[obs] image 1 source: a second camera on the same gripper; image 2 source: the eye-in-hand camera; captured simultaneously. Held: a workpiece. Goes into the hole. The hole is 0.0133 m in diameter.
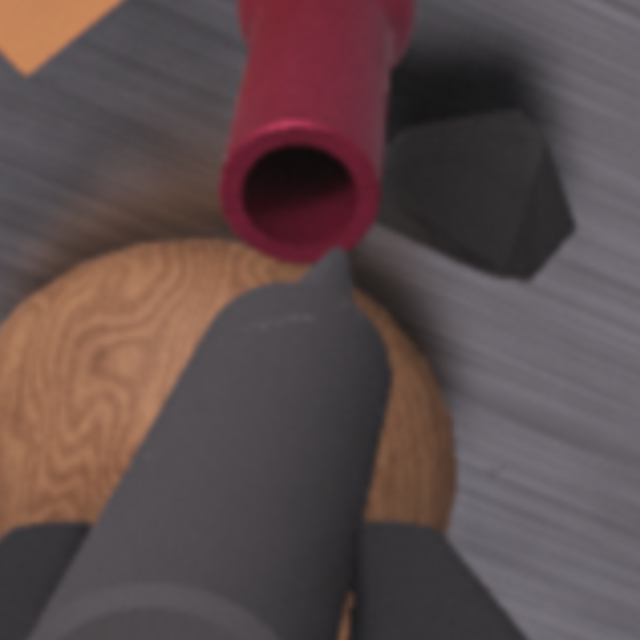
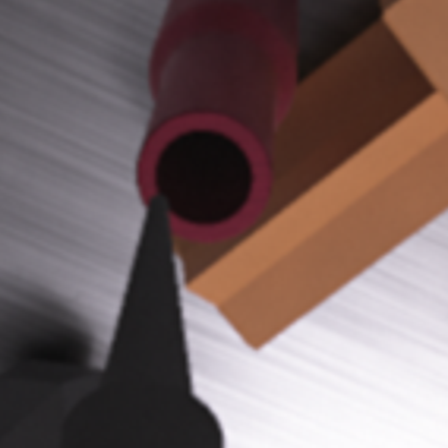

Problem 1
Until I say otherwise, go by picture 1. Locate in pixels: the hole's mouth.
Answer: (299, 195)
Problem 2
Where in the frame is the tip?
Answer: (338, 258)
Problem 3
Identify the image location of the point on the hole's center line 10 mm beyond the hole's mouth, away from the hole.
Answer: (293, 237)
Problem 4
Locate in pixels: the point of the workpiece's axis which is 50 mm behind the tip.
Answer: (286, 393)
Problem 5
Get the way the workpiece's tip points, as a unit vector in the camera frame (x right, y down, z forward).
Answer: [0.03, -0.22, 0.98]
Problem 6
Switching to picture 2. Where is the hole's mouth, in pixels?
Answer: (203, 177)
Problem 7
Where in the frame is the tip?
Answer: (158, 202)
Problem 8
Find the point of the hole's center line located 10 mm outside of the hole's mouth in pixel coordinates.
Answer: (199, 201)
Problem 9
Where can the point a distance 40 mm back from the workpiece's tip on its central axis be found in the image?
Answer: (145, 410)
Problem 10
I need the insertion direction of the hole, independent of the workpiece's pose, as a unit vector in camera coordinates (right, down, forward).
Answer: [0.00, -0.47, 0.88]
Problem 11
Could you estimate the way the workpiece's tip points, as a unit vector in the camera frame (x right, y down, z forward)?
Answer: [-0.03, -0.69, 0.72]
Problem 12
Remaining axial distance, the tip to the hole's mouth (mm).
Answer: 13 mm
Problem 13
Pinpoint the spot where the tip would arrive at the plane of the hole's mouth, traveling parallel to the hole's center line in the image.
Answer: (165, 171)
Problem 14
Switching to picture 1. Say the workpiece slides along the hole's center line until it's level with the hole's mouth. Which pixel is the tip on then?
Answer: (343, 202)
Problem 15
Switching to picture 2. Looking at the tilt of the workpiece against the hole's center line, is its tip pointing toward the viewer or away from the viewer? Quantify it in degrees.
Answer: Toward, 15°
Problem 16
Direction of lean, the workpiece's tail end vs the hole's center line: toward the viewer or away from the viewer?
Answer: Away
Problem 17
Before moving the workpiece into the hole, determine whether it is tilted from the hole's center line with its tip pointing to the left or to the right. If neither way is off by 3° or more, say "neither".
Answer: Left
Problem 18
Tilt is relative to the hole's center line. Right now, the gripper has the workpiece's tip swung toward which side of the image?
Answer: Left
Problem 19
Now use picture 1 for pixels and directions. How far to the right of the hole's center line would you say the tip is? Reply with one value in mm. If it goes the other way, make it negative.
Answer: +5
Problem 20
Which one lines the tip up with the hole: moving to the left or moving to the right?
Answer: Left
